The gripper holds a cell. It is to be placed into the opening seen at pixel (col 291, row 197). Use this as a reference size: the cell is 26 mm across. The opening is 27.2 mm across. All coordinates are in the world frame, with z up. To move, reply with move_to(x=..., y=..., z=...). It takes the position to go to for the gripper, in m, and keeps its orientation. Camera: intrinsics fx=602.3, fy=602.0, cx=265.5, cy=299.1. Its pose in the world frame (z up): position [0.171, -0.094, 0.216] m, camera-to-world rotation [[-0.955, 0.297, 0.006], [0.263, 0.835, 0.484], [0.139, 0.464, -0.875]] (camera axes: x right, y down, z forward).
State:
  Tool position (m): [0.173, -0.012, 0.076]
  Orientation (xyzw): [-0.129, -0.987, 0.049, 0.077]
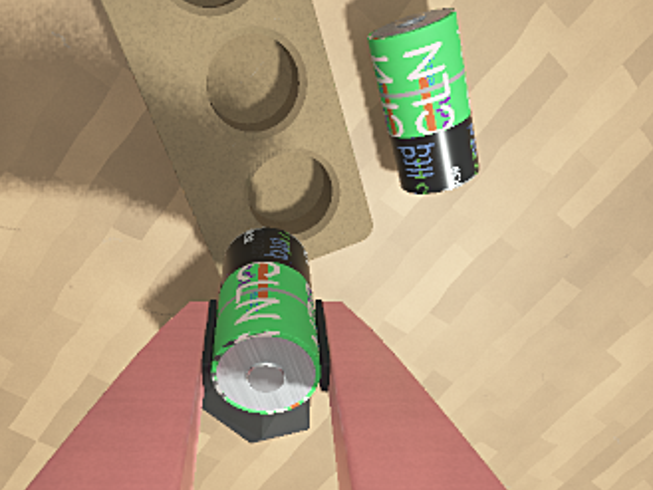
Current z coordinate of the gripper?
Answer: 0.076

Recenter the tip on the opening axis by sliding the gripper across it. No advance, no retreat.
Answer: move_to(x=0.159, y=-0.025, z=0.076)

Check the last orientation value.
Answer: [-0.129, -0.987, 0.049, 0.077]
